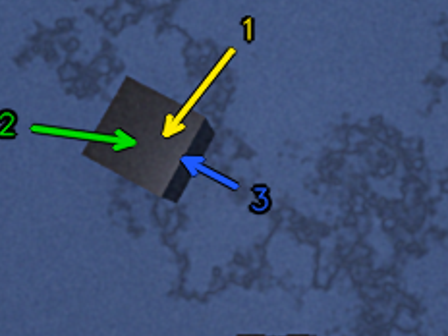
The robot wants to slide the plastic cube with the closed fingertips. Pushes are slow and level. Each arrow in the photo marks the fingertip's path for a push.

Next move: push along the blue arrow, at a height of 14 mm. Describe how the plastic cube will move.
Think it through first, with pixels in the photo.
The push goes from [235, 186] to [184, 159].
In the photo, it goes mostly left.
The center of mass is at [153, 143].
The push's line passes through the center of mass.
Pushing left, through the center of mass, slides it with almost no turn.
Answer: It slides along with almost no turn.
